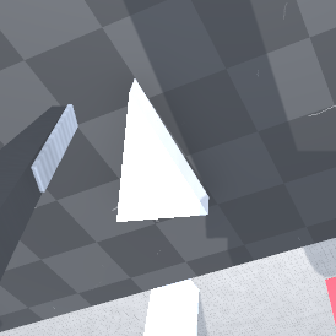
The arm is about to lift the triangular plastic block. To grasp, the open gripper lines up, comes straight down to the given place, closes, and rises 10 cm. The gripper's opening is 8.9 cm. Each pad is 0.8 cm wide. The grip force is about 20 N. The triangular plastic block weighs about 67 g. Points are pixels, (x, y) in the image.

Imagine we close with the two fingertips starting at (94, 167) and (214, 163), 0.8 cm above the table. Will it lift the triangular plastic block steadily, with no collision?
Yes
